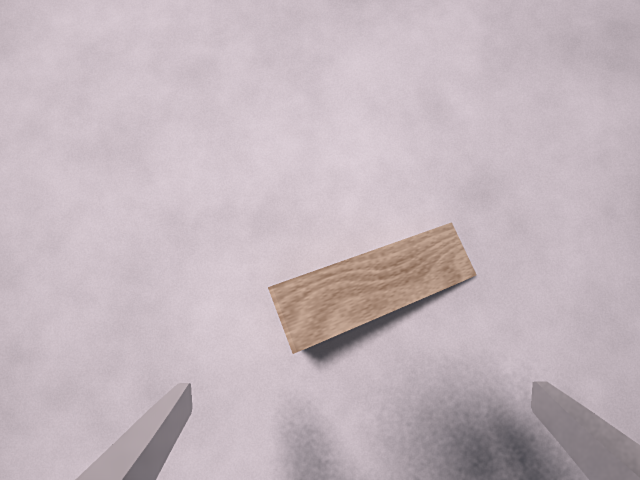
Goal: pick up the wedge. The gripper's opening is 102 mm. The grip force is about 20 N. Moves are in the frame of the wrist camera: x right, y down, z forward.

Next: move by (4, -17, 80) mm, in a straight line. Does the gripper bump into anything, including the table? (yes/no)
no
